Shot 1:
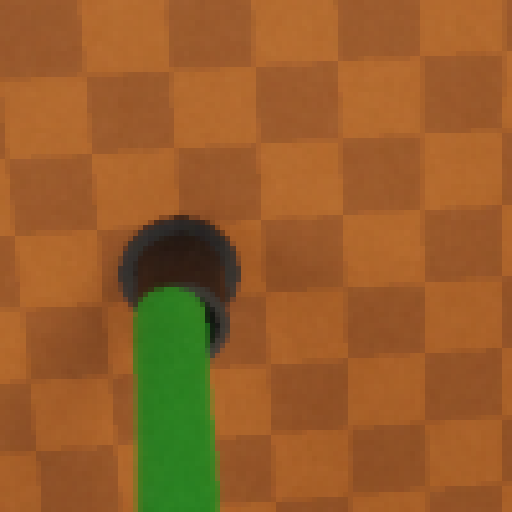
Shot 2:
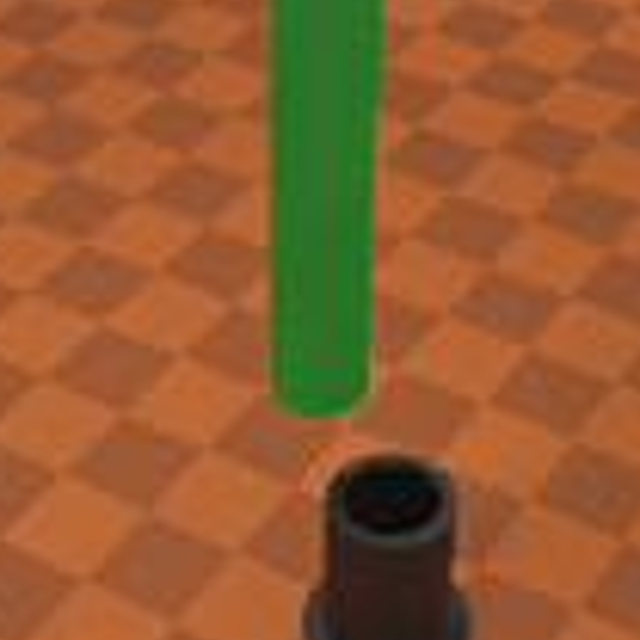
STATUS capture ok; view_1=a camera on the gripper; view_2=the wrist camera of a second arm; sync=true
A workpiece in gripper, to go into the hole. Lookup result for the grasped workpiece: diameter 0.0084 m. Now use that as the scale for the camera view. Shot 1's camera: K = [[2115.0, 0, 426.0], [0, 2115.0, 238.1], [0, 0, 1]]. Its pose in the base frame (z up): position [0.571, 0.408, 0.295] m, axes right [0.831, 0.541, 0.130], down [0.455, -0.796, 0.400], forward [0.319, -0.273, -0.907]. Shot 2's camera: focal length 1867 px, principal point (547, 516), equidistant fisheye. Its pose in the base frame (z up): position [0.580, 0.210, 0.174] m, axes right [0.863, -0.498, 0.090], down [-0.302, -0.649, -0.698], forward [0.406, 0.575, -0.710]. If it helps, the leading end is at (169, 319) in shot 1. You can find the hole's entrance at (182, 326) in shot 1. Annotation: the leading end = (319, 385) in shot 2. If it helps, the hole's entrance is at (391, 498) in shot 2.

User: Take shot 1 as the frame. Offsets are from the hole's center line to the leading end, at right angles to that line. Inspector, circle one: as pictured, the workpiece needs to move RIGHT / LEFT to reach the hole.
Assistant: Right

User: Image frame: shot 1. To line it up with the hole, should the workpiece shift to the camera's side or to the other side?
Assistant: the other side

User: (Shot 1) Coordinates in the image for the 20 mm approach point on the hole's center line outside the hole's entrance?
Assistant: (187, 402)

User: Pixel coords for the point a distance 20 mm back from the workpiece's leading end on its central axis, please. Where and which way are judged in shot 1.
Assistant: (173, 399)

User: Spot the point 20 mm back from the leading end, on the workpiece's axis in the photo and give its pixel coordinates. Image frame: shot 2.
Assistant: (322, 191)

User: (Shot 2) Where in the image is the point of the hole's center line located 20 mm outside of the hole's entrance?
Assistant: (399, 322)

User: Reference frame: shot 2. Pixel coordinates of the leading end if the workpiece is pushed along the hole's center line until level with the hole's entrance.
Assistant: (318, 481)

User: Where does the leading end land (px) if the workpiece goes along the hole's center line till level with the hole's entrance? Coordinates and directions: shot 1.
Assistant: (167, 279)
